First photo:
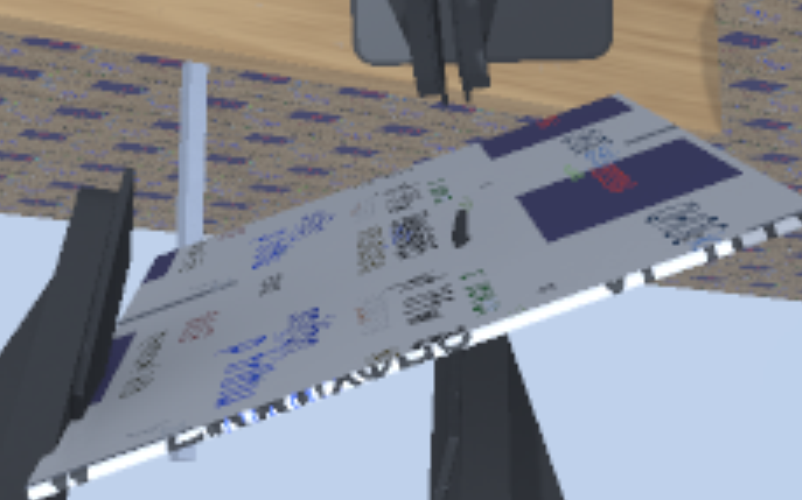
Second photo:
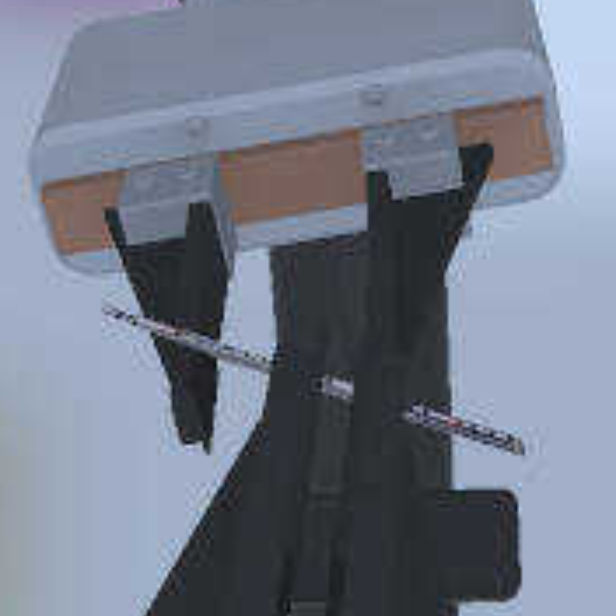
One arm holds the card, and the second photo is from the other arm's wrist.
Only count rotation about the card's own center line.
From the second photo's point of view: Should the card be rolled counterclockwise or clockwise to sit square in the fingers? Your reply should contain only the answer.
Counterclockwise
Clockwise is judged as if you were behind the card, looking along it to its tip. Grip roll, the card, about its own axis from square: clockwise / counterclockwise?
Counterclockwise
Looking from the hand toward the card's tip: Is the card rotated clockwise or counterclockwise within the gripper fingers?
Counterclockwise
